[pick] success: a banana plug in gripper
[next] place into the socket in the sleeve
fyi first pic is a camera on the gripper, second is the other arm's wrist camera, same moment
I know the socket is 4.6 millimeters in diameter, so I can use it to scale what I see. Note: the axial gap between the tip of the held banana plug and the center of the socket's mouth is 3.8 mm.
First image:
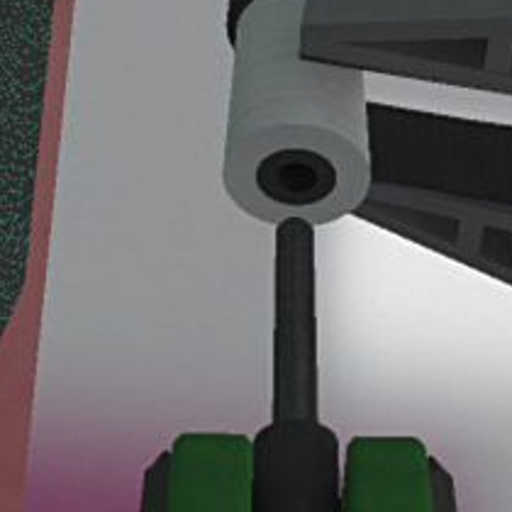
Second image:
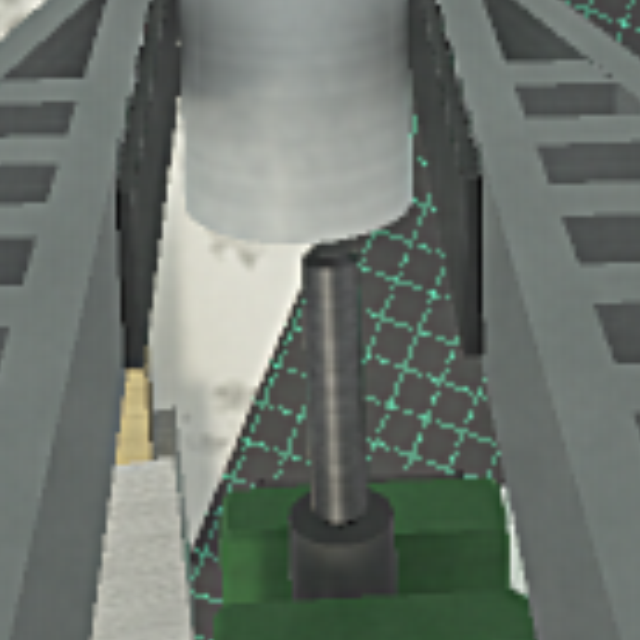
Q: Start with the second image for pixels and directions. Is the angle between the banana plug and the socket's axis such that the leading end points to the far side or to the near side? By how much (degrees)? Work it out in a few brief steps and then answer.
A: Leading end at (329, 249)
20 mm back along its center line: (342, 543)
If it were straight, that would be at (339, 539)
The difference has a component of 4.2 px to the near side
At about 9.09 px/mm, that's 4.2 / 9.09 = 0.5 mm
Its tail end leans asin(0.5 / 20) = 1° that way, so its leading end points to the far side
Answer: far side, 1°
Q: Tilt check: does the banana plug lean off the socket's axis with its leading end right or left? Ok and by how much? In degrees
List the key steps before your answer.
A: Leading end at (329, 249)
20 mm back along its center line: (342, 543)
If it were straight, that would be at (339, 539)
The difference has a component of 3.0 px right
At about 14.57 px/mm, that's 3.0 / 14.57 = 0.2 mm
Its tail end leans asin(0.2 / 20) = 1° that way, so its leading end points left
Answer: left, 1°
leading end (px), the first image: (294, 225)
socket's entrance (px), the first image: (296, 177)
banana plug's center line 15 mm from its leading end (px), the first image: (295, 400)
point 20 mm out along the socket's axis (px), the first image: (292, 402)
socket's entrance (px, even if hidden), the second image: (299, 195)
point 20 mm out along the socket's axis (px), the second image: (308, 485)
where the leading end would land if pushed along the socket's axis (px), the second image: (328, 194)
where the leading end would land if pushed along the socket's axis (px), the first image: (295, 190)
